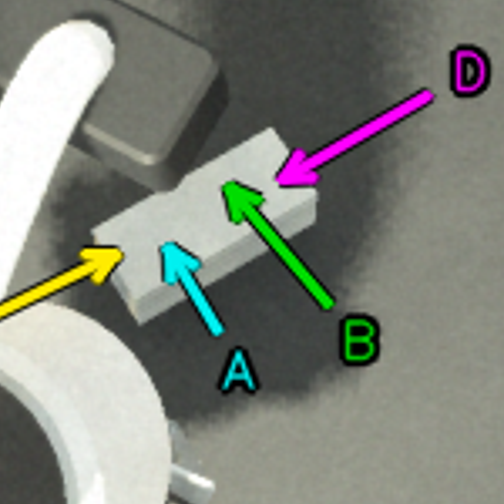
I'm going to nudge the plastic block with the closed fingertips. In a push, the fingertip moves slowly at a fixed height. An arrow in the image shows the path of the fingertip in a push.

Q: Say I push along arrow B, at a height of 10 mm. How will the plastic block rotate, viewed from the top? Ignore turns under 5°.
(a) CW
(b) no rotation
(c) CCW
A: c
